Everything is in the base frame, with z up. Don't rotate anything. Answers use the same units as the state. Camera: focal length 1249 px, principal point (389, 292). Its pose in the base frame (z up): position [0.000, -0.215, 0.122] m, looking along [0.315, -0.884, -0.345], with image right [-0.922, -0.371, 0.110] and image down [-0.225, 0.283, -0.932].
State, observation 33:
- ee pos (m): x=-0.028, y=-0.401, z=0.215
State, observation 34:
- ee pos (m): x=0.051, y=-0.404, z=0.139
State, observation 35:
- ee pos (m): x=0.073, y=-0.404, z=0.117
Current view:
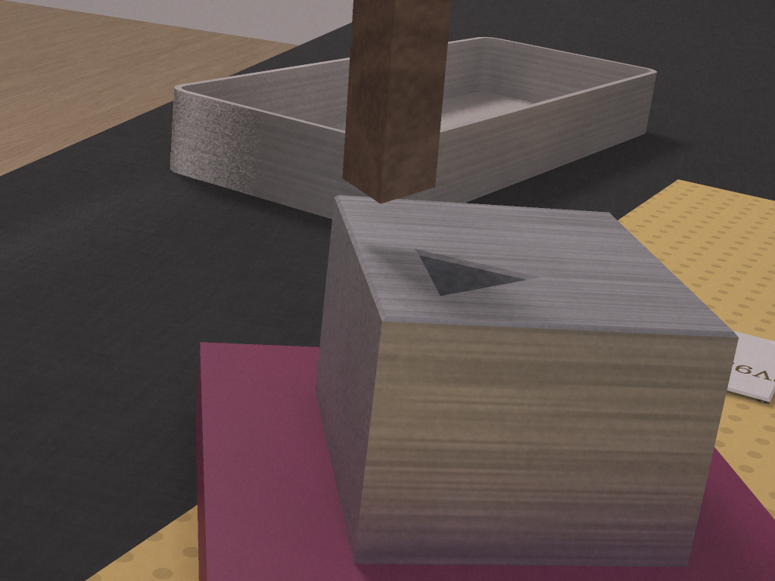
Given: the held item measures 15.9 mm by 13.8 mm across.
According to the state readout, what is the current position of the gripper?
x=0.073, y=-0.404, z=0.117
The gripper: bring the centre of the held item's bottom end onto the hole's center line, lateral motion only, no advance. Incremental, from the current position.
x=-0.017, y=0.007, z=0.000
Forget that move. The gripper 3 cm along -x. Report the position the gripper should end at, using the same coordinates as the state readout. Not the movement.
x=0.043, y=-0.404, z=0.117
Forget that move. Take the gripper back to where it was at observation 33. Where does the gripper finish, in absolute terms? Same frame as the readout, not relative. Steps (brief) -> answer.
Now at x=0.073, y=-0.404, z=0.117
Move by x=-0.101, y=0.003, z=0.098
x: 0.073 - 0.101 = -0.028
y: -0.404 + 0.003 = -0.401
z: 0.117 + 0.098 = 0.215
=> x=-0.028, y=-0.401, z=0.215
